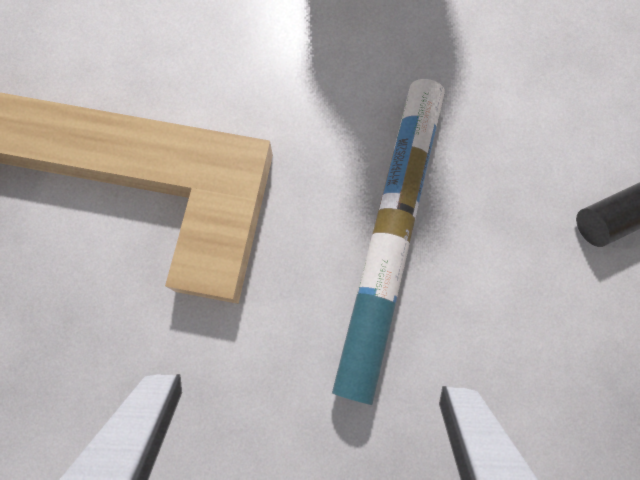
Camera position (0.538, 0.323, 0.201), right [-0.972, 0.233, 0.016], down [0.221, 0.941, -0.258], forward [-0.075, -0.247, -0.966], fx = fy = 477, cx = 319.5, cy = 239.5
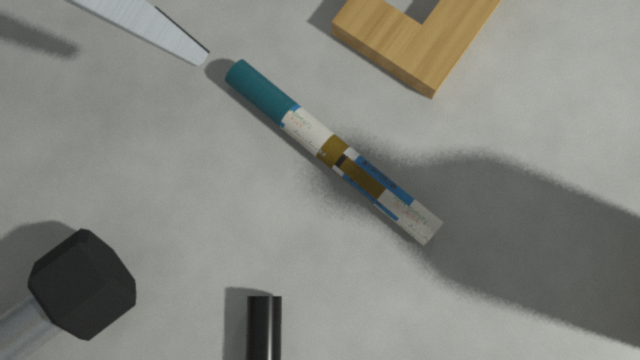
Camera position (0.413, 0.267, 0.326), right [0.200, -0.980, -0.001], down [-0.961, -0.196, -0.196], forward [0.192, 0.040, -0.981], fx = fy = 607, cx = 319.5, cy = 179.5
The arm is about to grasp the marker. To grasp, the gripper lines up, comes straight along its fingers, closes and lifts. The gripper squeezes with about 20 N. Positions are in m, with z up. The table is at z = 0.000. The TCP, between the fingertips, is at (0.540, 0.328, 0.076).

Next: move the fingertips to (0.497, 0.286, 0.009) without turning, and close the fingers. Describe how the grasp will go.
It's held firmly, and lifts cleanly.
